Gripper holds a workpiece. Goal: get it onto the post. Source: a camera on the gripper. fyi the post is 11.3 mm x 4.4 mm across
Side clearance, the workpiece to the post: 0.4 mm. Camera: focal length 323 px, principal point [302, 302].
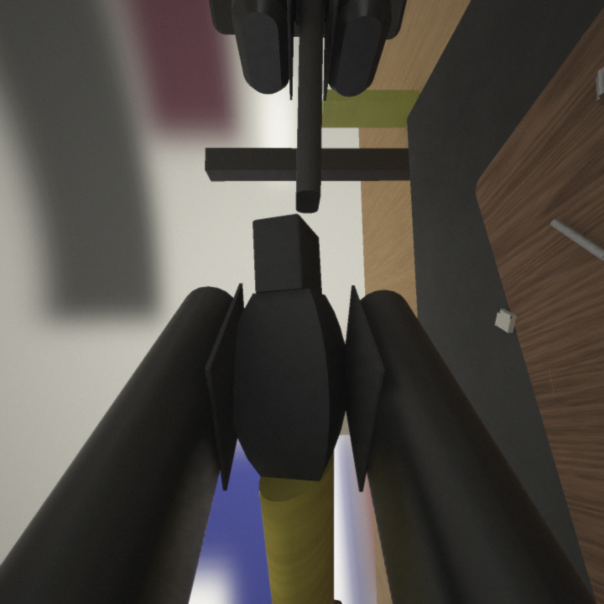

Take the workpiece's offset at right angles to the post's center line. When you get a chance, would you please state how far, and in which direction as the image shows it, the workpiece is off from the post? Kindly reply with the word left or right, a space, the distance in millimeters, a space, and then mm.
left 3.4 mm
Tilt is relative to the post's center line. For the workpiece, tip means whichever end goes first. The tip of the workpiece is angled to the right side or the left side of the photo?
It is angled to the left side.
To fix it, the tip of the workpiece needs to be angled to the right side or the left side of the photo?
It needs to be angled to the right side.
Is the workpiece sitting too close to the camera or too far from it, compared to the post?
Too far
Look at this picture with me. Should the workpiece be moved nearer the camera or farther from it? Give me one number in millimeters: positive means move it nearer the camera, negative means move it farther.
+1.3 mm
